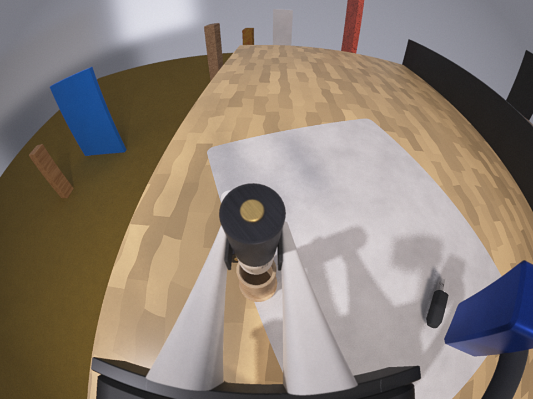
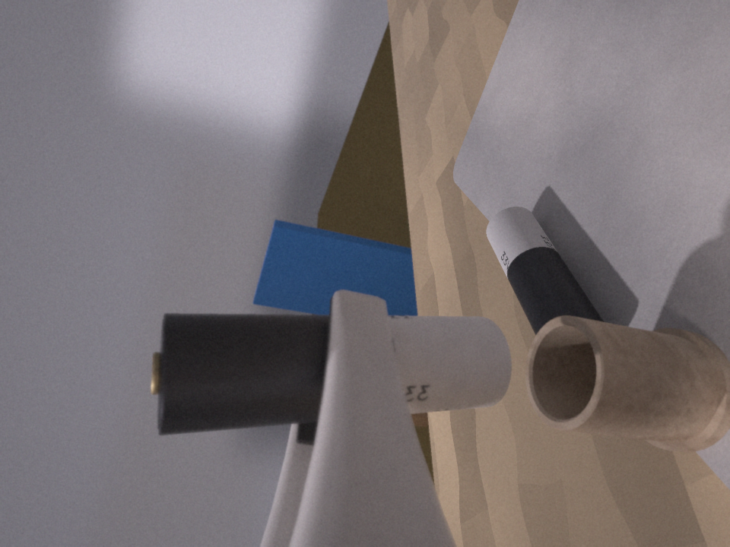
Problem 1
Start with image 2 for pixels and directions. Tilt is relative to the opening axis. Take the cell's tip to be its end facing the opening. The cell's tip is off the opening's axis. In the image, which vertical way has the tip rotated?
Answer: Up
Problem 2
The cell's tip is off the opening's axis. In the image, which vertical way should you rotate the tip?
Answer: Down
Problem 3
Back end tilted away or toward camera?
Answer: toward
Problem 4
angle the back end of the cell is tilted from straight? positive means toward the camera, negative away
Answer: +7.7°
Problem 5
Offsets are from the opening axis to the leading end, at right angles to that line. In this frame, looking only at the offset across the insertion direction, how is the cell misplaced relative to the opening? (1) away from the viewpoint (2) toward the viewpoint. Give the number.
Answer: 2
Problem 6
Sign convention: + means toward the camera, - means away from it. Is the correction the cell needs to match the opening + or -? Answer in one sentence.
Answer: The correction is -.
